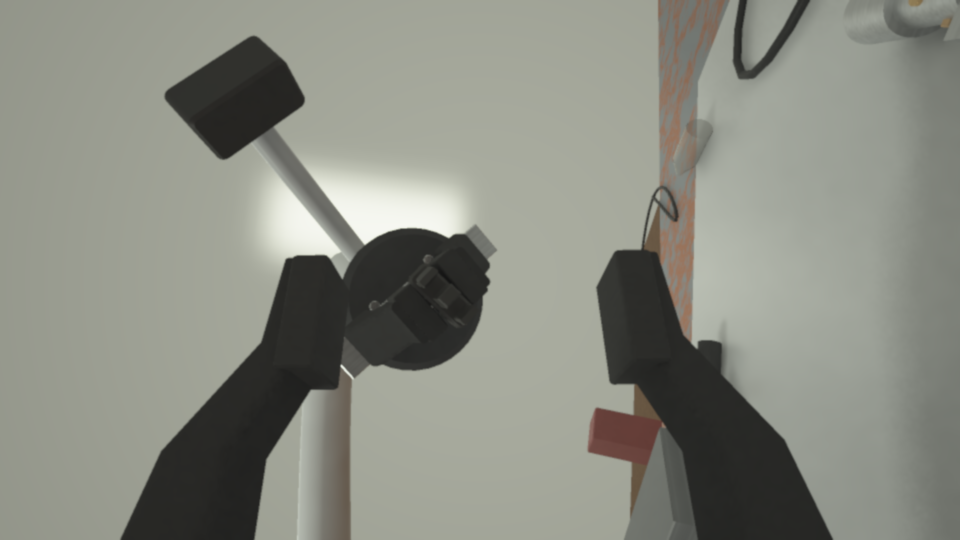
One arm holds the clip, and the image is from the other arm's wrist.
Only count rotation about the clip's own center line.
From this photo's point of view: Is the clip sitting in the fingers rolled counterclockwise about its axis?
yes

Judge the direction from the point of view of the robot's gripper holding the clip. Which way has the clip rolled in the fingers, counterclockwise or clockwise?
clockwise

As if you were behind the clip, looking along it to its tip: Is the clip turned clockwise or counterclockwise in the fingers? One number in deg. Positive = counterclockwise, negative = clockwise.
-5.5
